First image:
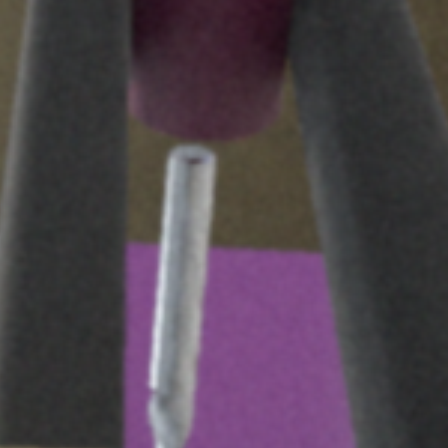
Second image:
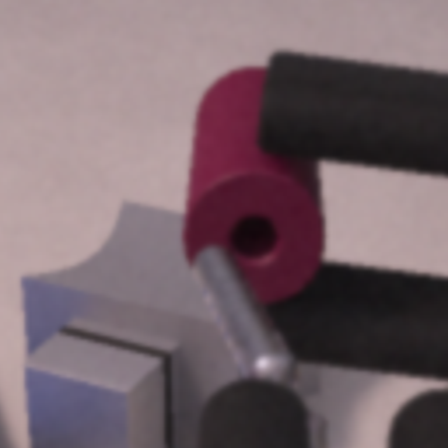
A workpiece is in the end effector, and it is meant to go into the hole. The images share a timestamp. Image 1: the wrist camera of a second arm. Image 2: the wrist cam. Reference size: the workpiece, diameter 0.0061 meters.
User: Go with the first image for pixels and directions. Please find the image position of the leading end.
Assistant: [193, 151]
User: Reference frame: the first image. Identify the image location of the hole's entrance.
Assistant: [201, 100]
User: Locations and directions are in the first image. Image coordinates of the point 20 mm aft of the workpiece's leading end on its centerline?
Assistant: [181, 289]
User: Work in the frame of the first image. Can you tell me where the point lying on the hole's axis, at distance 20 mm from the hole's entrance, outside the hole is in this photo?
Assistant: [190, 229]
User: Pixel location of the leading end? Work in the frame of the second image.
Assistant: [213, 265]
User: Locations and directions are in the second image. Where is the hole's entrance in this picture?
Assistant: [254, 239]
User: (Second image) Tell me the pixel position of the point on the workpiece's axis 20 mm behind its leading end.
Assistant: [246, 326]
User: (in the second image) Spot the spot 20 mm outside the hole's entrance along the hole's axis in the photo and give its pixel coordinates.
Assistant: [253, 296]
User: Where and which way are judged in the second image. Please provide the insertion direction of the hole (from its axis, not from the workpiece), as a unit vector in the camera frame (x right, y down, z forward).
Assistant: [0.00, -0.47, 0.88]
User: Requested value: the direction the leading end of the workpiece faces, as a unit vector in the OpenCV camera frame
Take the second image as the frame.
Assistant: [-0.23, -0.47, 0.85]
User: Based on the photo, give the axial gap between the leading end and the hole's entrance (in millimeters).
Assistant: 11.3
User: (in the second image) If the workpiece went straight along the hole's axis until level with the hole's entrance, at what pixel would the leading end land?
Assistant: [215, 235]
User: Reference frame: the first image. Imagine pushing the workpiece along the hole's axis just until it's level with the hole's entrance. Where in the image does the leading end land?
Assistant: [199, 79]
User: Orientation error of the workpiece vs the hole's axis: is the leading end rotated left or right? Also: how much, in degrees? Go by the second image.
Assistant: 13.3° left
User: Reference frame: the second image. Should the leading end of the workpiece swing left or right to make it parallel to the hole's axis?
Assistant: Right
